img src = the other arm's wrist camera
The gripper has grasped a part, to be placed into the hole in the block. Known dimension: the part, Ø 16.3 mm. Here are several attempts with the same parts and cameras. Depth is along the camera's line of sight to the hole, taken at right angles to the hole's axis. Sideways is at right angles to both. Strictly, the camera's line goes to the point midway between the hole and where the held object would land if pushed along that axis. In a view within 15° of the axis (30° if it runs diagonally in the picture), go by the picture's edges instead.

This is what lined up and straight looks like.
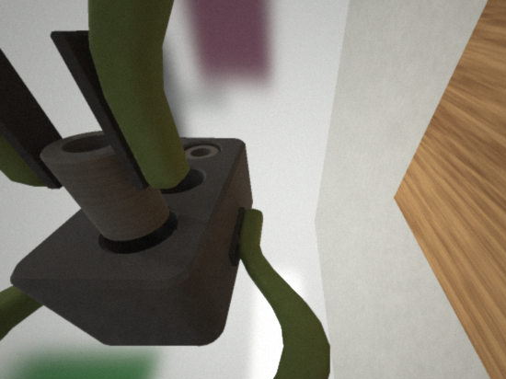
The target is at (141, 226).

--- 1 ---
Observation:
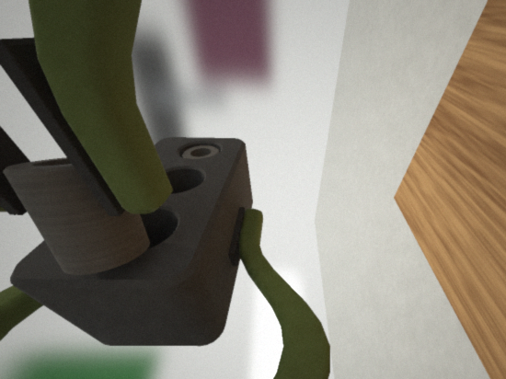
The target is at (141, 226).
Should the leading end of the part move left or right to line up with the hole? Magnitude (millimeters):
8.8 mm right

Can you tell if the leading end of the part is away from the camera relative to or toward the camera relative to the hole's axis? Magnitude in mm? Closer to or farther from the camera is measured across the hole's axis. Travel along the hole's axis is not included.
7.7 mm toward

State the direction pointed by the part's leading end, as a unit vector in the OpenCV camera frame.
[0.02, 0.90, 0.44]

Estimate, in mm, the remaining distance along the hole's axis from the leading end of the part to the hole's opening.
2.5 mm

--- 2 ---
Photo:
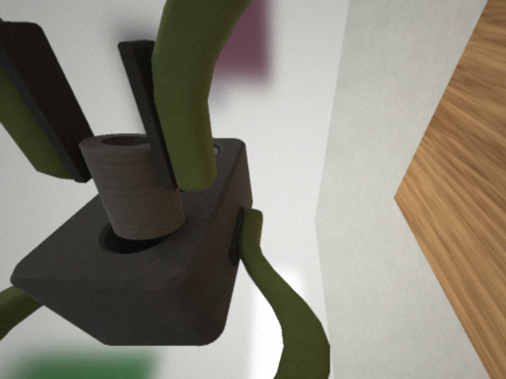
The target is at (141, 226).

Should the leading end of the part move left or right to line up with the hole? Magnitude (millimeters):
2.7 mm left

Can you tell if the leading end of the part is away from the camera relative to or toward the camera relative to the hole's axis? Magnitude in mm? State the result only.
3.8 mm toward

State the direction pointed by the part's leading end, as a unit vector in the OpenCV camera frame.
[-0.10, 0.84, 0.53]

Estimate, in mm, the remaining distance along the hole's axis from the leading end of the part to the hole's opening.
2.9 mm

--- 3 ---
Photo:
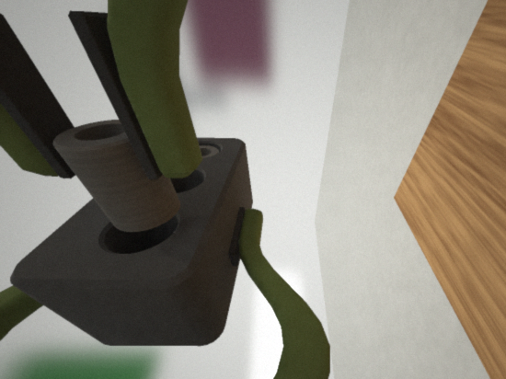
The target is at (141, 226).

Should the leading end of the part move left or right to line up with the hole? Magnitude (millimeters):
3.3 mm left

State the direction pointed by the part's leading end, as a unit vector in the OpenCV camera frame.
[-0.01, 0.73, 0.68]

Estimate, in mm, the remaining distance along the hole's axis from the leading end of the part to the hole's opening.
5.0 mm
